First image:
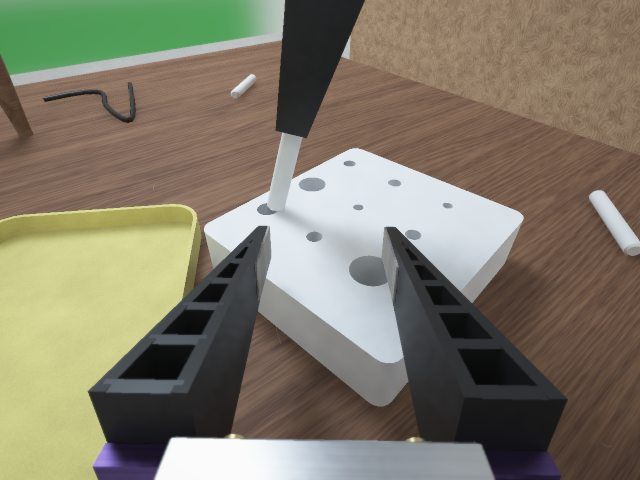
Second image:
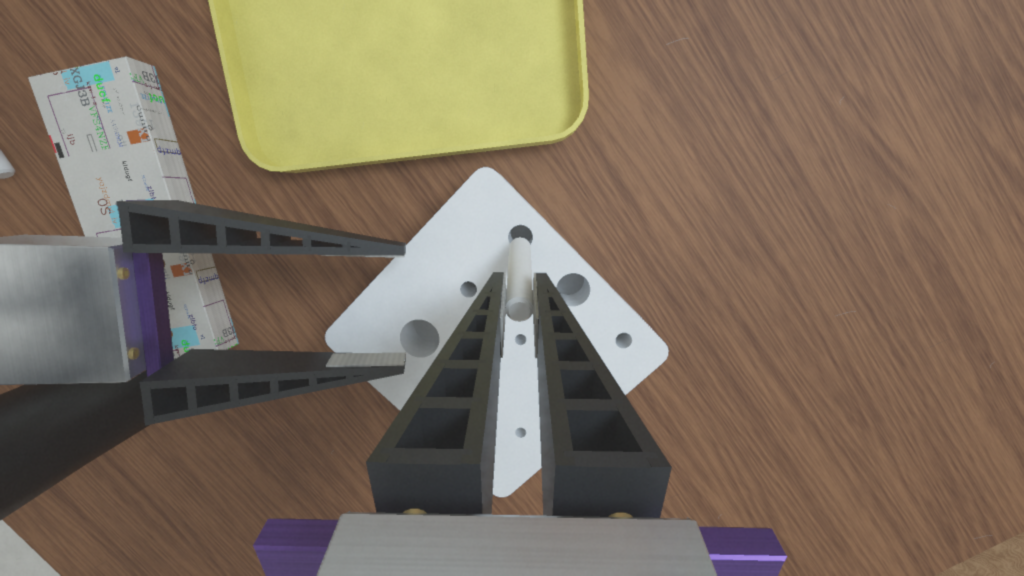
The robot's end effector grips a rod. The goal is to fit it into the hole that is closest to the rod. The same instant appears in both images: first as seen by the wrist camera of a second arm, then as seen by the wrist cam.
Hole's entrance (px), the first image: [267, 208]
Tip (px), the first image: [275, 207]
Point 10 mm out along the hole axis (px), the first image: [266, 194]
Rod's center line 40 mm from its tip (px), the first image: [289, 146]
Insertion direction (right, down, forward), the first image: [0.00, 0.77, 0.64]
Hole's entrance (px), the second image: [520, 237]
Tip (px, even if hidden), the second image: [520, 246]
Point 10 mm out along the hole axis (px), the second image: [520, 239]
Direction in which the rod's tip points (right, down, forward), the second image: [0.02, -0.45, 0.89]
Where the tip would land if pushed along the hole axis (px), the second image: [520, 246]
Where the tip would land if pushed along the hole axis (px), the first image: [275, 209]
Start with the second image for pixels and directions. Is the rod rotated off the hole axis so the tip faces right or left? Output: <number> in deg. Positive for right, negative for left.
-1
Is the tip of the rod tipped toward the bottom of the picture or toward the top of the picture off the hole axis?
Up
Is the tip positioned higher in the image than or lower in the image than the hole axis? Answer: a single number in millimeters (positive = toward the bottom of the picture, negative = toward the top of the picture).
5
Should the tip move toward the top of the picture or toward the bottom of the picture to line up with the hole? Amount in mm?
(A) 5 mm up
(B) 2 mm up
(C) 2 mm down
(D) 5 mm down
A
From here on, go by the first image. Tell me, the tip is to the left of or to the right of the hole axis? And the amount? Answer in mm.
Right, 5 mm
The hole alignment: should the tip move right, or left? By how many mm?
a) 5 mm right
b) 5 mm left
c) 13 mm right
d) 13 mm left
b
